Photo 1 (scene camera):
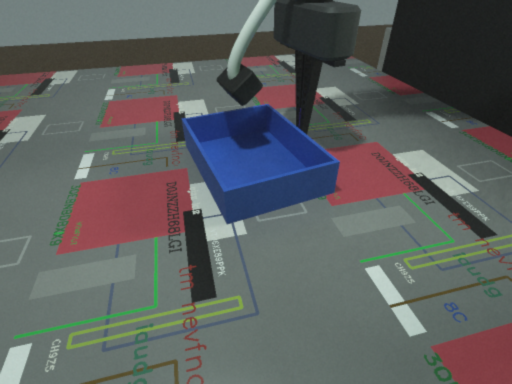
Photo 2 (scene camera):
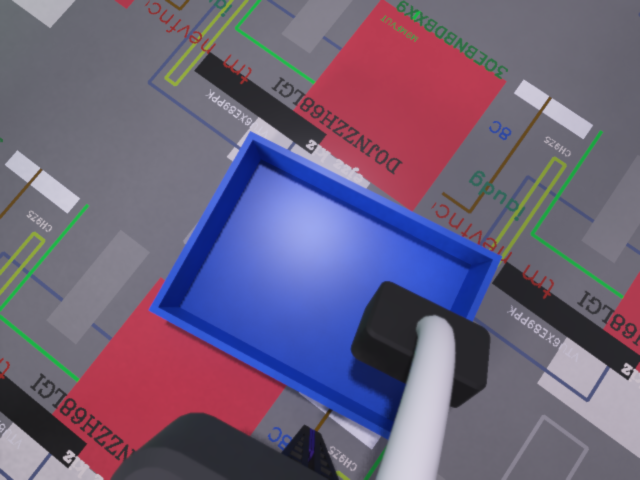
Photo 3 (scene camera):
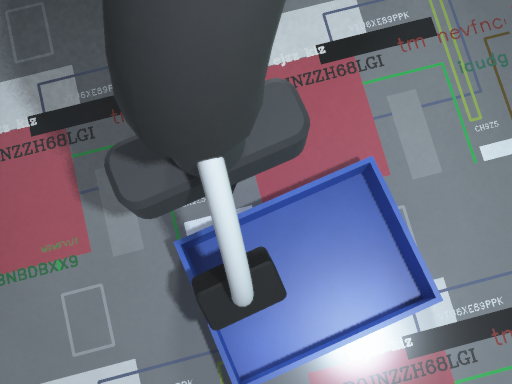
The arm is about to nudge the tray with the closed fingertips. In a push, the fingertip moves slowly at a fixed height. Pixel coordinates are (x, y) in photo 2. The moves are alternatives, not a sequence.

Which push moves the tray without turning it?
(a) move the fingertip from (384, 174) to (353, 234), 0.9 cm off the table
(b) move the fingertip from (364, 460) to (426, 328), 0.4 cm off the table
(a)

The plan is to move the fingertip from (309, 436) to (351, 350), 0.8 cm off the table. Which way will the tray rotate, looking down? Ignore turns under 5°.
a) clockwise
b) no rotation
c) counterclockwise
c

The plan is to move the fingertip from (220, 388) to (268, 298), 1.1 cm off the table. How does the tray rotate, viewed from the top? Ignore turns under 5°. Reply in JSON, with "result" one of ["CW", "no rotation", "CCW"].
{"result": "CW"}

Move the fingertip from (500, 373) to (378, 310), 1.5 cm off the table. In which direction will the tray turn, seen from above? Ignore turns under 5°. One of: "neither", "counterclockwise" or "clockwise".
neither

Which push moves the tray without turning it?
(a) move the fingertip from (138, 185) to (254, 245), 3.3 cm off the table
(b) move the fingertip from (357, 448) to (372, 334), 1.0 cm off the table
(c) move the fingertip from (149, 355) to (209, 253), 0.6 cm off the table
(a)

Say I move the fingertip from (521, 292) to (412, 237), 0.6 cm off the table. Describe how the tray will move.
It slides, and turns counterclockwise by about 20° (seen from above).
